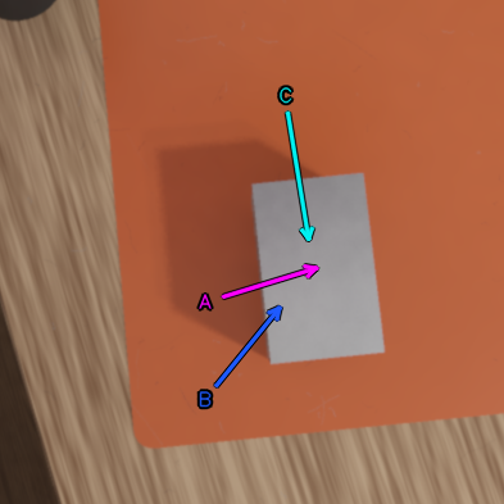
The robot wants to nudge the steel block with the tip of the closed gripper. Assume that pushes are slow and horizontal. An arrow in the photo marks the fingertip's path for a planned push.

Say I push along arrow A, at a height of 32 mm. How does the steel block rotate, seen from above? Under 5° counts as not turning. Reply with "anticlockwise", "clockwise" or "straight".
straight
